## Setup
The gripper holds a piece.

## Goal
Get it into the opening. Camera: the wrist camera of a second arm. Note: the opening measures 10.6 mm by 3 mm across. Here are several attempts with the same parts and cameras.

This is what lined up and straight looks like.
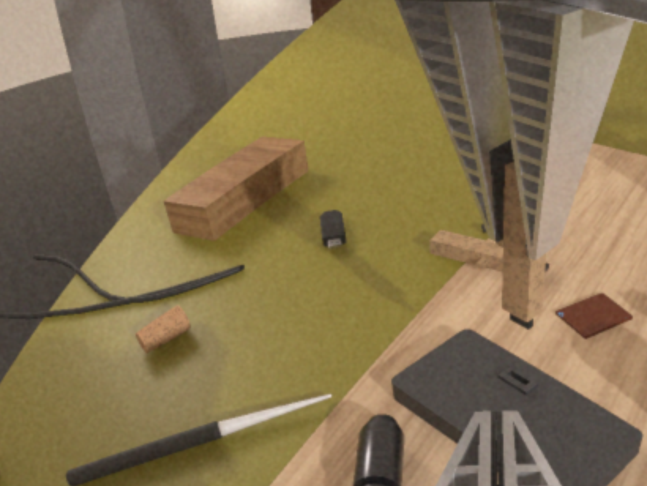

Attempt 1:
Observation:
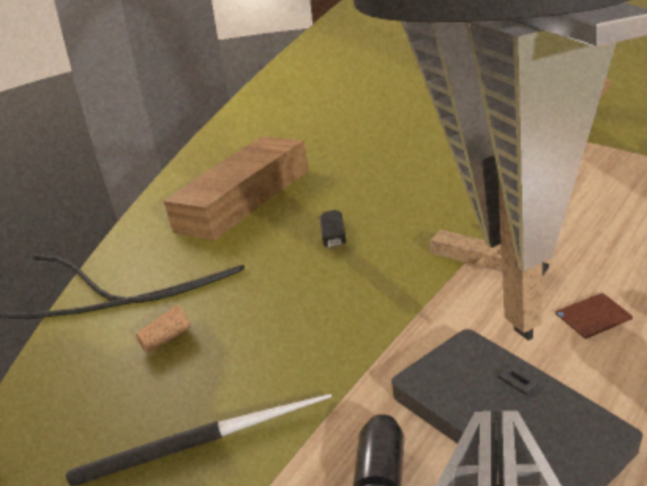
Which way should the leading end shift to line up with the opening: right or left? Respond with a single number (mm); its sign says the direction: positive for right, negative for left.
-1.0

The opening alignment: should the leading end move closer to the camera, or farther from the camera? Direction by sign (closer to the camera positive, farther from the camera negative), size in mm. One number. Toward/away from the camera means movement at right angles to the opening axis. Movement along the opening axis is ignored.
+1.5

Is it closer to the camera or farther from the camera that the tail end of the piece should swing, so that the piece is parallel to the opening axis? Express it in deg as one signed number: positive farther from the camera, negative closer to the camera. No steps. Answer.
-3

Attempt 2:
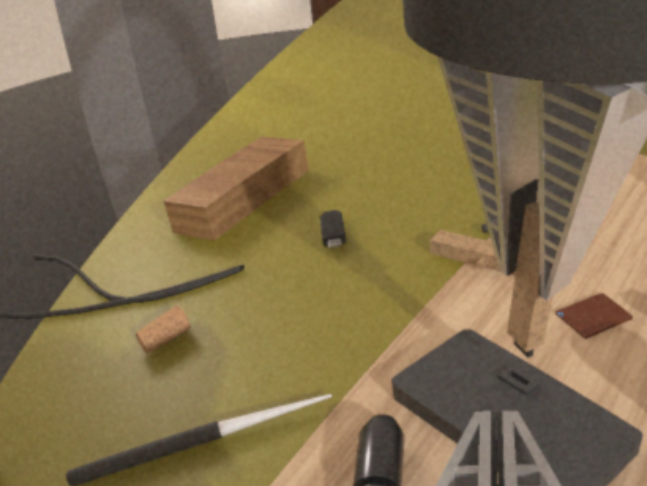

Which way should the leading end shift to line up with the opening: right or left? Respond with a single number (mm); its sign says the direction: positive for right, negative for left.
-1.2

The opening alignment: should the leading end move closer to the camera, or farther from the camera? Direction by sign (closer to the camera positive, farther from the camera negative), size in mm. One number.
+1.3

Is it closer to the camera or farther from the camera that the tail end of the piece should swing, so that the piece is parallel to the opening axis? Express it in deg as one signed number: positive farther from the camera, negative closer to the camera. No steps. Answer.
+3

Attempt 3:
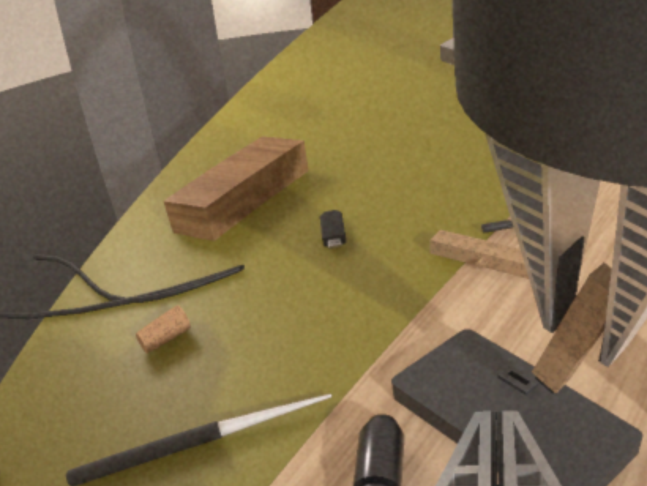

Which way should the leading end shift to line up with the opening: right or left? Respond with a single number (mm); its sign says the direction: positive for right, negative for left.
-11.2

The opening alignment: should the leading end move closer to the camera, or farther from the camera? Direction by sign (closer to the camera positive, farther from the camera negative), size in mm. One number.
-12.3

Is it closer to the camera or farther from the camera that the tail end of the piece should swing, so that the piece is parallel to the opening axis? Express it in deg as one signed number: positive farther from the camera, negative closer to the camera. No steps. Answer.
+14

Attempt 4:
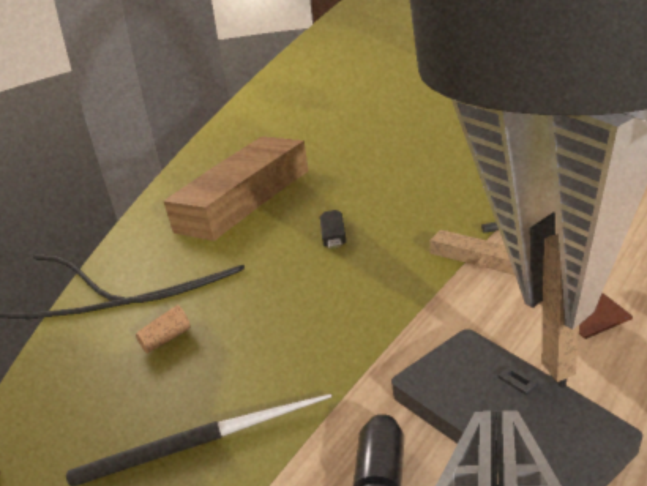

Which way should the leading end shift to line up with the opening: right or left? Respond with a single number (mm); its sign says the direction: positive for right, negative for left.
-16.8

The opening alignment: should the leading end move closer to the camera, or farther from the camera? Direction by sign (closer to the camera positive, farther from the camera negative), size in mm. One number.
-0.1

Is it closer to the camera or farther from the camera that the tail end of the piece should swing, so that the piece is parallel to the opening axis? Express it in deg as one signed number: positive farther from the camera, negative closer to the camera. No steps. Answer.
0

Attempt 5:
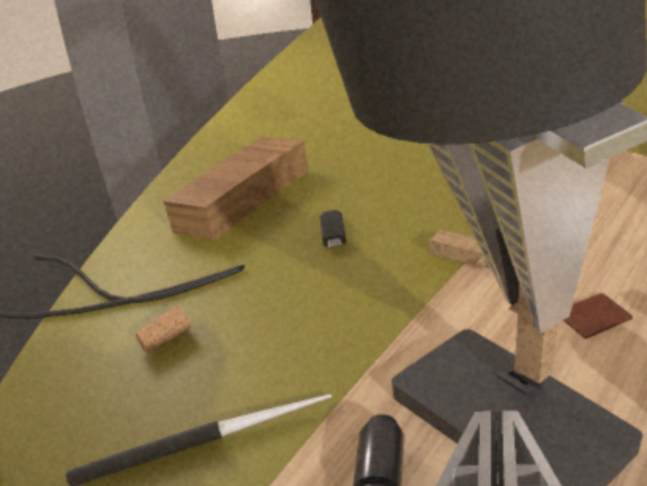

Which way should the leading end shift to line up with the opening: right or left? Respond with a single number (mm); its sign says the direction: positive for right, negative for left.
-6.0

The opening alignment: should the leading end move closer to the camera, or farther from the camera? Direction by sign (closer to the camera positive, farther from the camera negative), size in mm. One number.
-4.2

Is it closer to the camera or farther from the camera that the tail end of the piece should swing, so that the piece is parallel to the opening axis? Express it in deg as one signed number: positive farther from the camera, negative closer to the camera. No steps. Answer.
-1

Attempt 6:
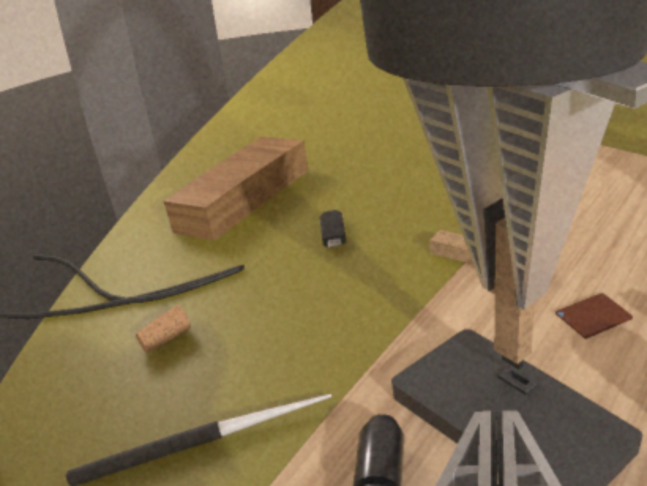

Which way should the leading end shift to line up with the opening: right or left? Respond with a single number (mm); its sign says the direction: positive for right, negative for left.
+2.9

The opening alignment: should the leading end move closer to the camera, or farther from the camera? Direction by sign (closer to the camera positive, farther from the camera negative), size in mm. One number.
+4.4

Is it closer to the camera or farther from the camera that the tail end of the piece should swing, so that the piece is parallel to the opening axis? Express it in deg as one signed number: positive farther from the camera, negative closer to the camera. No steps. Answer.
0
